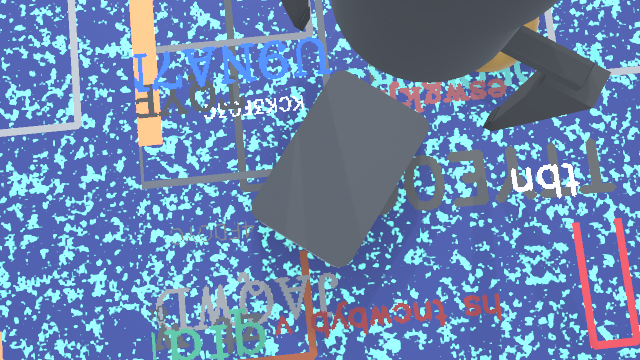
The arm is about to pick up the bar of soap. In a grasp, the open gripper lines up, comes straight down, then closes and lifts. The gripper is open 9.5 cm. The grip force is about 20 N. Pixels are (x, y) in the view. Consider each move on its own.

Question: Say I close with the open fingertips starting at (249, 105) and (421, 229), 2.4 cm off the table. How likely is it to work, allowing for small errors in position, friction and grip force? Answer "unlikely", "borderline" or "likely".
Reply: borderline

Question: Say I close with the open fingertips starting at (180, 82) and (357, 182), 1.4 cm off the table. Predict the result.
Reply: A finger hits the bar of soap on the way in.

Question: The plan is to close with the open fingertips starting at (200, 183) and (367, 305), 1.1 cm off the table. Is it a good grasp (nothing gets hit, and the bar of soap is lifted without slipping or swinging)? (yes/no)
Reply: no
